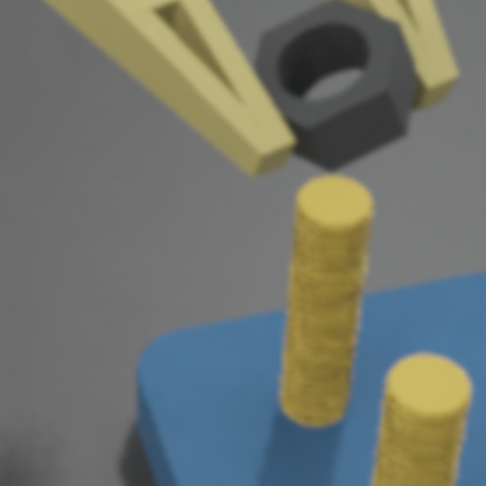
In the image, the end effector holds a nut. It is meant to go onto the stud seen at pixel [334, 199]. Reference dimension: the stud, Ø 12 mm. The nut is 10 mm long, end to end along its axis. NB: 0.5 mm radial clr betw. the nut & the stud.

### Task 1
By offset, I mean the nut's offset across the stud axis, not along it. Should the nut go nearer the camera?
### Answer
No
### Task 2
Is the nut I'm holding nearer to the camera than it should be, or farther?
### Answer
It's nearer than it should be.
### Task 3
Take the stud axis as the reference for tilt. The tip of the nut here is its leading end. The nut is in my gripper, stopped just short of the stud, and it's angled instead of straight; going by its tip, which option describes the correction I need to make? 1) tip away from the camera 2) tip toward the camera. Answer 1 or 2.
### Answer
2
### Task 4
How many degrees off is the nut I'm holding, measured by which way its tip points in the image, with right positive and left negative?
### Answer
20°
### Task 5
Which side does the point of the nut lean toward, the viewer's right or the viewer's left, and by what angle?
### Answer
The viewer's right, 20°
